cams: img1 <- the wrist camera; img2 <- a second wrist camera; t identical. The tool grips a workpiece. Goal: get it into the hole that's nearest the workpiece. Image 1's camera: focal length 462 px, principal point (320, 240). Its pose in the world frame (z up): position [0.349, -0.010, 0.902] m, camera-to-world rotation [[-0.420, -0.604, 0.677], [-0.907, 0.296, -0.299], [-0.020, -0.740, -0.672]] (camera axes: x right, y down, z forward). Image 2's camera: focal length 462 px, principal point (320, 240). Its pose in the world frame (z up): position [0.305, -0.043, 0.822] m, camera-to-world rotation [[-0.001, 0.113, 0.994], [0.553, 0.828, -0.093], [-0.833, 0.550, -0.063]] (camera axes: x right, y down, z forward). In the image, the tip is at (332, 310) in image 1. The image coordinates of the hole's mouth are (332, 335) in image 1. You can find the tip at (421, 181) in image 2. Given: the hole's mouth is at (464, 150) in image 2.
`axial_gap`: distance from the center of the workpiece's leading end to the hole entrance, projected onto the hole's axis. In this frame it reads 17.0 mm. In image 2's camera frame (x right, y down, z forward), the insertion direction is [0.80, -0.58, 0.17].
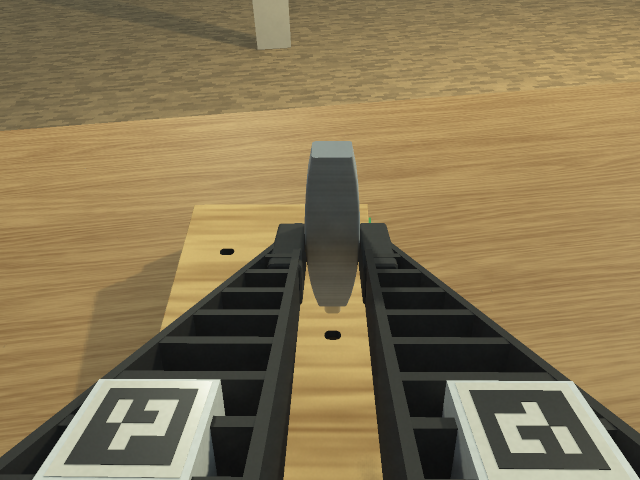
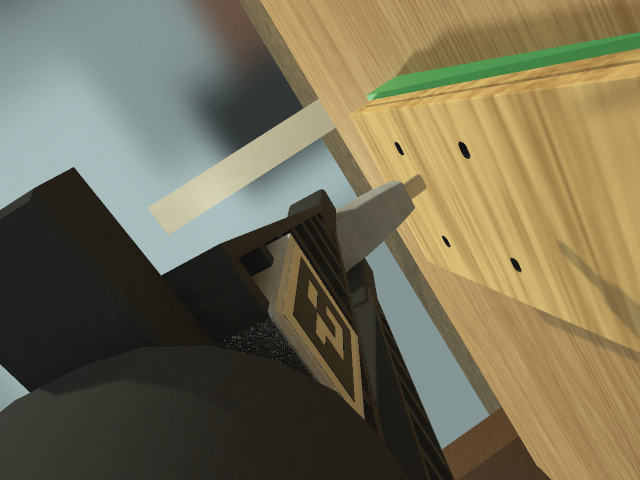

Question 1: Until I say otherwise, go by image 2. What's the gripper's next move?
It's lined up and straight, so slide it straight in.
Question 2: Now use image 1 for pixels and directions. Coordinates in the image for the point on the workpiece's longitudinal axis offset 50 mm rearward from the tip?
(332, 204)
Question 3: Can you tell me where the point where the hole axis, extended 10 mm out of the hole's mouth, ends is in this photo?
(332, 320)
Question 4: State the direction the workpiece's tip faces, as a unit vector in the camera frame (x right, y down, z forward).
[0.02, 0.66, 0.75]
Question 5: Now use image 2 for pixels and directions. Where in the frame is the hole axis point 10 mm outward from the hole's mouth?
(439, 168)
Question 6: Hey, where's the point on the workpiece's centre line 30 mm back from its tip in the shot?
(341, 239)
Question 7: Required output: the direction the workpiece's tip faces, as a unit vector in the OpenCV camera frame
[0.80, -0.58, 0.17]
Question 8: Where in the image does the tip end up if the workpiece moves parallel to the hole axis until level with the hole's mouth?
(464, 150)
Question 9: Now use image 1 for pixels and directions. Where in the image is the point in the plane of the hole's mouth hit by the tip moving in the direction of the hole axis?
(332, 335)
